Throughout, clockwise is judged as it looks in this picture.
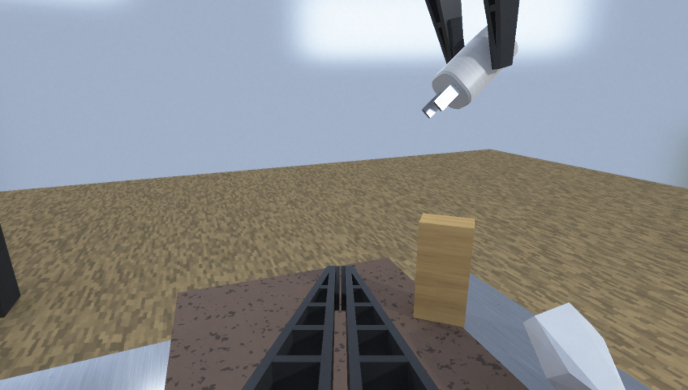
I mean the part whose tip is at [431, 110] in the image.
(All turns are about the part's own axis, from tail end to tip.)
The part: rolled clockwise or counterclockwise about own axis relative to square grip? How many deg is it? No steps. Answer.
Counterclockwise, 20°
